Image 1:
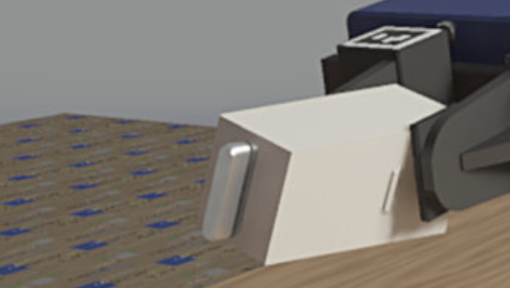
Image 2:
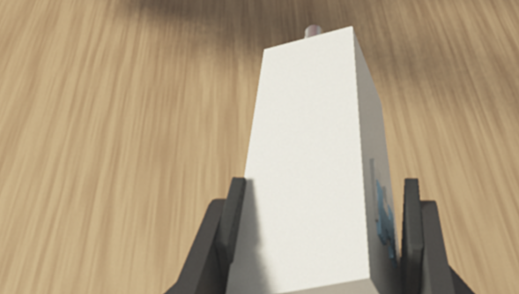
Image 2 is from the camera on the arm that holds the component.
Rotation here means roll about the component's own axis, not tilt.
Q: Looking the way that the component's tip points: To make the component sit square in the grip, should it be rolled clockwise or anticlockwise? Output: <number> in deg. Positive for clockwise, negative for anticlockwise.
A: +16
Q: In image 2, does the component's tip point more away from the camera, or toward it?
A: away
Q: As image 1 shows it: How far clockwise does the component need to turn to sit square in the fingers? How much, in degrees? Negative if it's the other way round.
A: -16
